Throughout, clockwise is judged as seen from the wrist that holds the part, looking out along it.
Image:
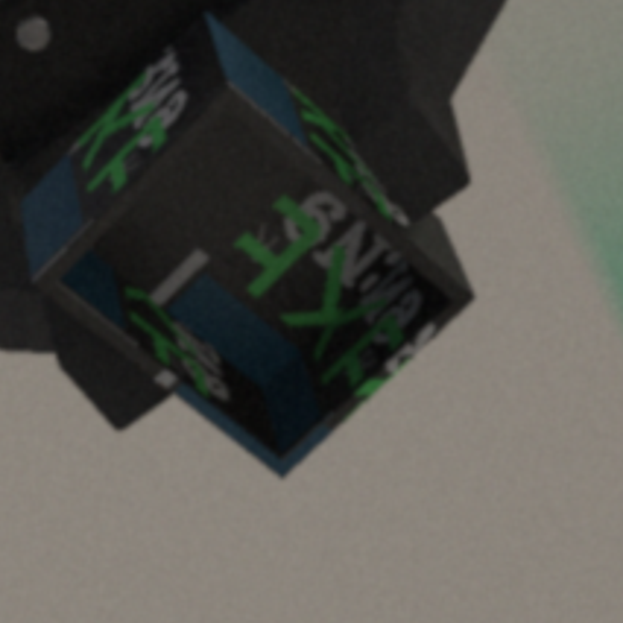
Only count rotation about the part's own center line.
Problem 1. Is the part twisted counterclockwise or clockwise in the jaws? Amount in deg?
clockwise, 9.7 degrees
